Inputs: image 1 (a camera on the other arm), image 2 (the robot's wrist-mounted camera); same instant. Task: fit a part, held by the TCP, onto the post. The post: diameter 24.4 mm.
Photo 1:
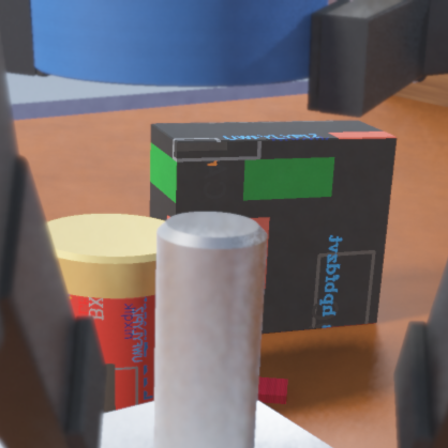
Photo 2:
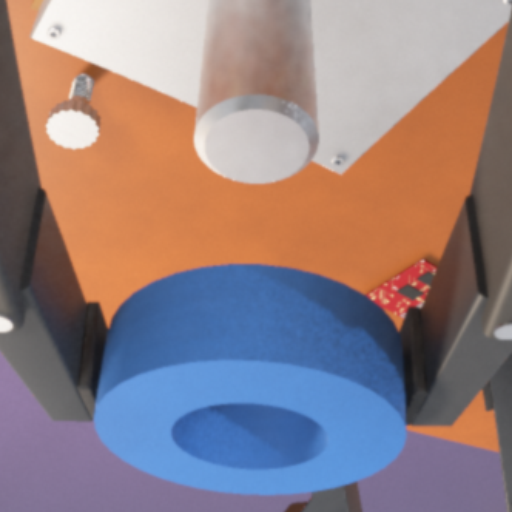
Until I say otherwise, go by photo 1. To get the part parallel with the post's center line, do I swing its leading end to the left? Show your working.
Leading end at [181, 66]
10 mm back along its center line: [180, 10]
If it were straight, that would be at [182, 11]
The difference has a component of 1.8 px to the left
At about 5.37 px/mm, that's 1.8 / 5.37 = 0.3 mm
Its back end leans asin(0.3 / 10) = 2° that way, so its leading end points to the right
Answer: yes
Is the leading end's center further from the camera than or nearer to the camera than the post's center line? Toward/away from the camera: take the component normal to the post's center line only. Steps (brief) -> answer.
Photo 1: leading end at [181, 66], post at [212, 223]
Photo 2: leading end at [254, 352], post at [256, 148]
Let g be the gap along the axis, d the offset away from photo 1's camera, and s the offset to the right in photo 1
s ≈ -7.3 mm
In photo 1 it looks 29.4 mm out along the axis: 0.96 g + 0.27 d = 29.4
In photo 2 it looks 37.6 mm out along the axis: 0.7 g - 0.65 d - 0.3 s = 37.6
Solving: g = 35.3 mm, d = -16.5 mm
Answer: nearer
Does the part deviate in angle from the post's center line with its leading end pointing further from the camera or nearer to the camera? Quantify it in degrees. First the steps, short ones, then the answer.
If it were straight, the part would be seen about 82° from end-on
It's seen about 83° from end-on
Its back end leans 83 - 82 = 1° further from the camera, so its leading end points nearer to the camera
Answer: 1 deg nearer
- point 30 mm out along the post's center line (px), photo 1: [217, 83]
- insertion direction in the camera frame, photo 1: [-0.06, 0.90, 0.43]
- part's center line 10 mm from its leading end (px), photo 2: [251, 399]
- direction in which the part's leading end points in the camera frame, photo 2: [0.04, -0.87, 0.49]
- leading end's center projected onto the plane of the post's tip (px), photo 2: [256, 209]
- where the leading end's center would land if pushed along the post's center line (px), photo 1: [177, 244]
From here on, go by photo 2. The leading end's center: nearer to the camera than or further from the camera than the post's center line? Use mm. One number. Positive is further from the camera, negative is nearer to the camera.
18.1
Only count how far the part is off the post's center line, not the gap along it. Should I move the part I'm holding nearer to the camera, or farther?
I should move it nearer.
